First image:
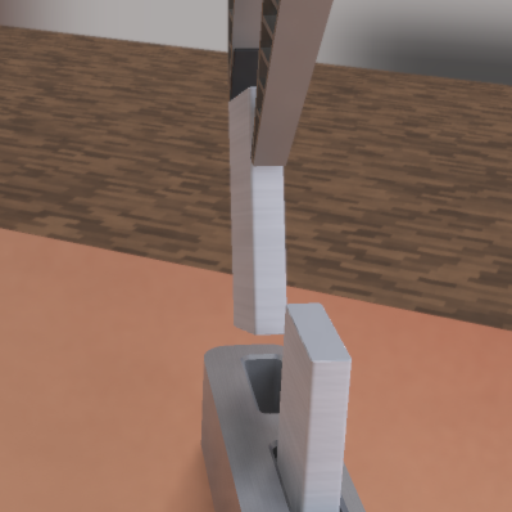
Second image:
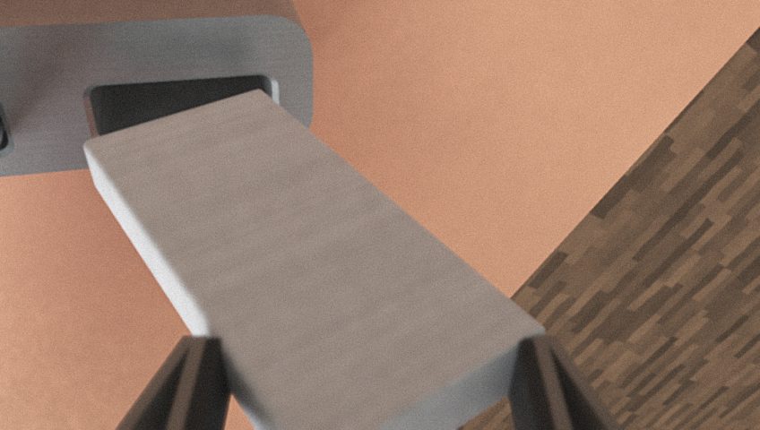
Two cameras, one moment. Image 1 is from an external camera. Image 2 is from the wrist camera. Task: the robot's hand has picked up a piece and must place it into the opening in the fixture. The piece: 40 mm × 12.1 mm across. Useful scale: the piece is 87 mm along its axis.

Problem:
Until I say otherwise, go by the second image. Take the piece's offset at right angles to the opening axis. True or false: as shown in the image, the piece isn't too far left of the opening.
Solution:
False
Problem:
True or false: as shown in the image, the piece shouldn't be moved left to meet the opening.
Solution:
True
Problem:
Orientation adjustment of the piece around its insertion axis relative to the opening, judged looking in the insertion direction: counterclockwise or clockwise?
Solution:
clockwise
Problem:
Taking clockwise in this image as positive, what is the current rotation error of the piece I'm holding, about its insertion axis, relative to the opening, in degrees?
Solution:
-2.6°
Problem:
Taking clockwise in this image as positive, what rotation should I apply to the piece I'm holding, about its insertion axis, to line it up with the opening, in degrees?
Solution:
+2.6°
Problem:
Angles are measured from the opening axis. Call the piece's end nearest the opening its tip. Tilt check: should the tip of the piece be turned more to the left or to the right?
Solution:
right
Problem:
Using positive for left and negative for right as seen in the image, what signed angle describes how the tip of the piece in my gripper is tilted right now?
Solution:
20.5°
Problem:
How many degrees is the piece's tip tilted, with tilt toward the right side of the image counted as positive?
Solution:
-20.5°
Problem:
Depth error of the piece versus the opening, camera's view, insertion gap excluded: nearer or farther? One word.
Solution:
nearer
